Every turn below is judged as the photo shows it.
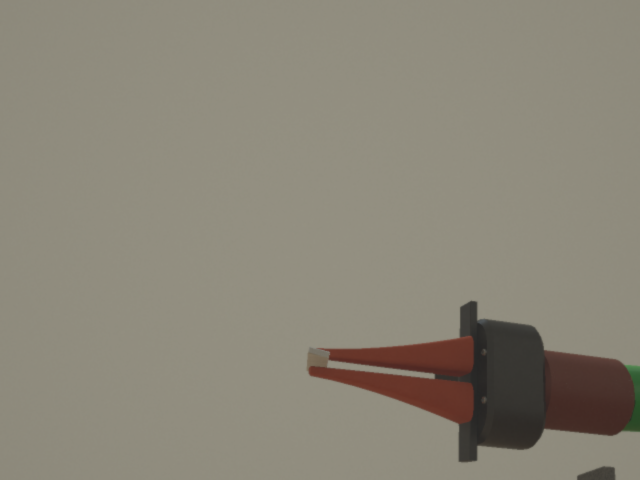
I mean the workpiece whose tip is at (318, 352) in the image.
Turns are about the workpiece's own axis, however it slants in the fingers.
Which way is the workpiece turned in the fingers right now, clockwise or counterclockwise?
Clockwise
